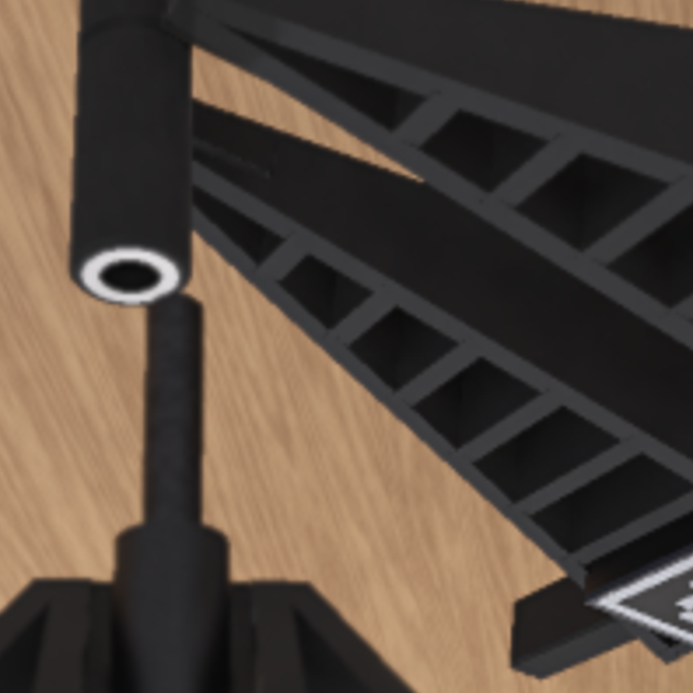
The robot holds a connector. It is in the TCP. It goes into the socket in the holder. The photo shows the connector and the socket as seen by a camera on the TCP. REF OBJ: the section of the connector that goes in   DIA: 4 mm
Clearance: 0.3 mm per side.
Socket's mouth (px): (130, 276)
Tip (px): (175, 301)
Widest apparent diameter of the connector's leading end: 41 px
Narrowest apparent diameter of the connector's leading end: 22 px
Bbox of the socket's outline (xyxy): [98, 258, 162, 293]
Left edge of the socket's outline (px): (98, 275)
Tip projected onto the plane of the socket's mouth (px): (175, 248)

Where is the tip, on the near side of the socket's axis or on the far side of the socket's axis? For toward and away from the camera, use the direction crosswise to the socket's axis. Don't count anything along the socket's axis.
Near side
